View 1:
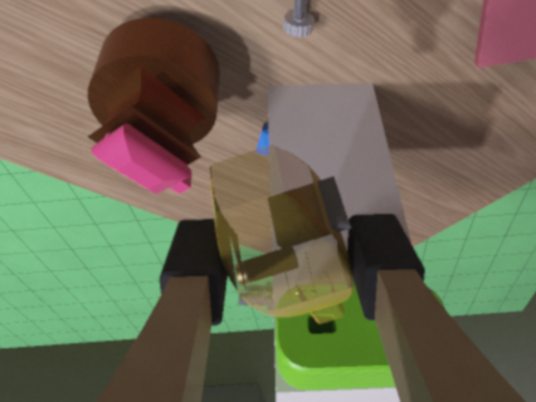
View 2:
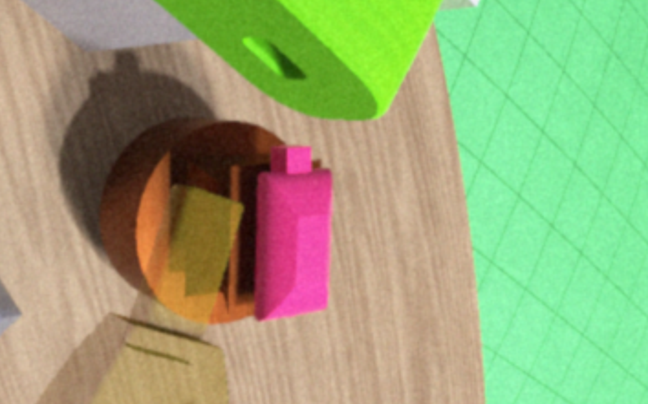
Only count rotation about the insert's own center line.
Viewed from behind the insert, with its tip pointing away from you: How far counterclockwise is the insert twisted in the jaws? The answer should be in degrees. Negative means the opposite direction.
9
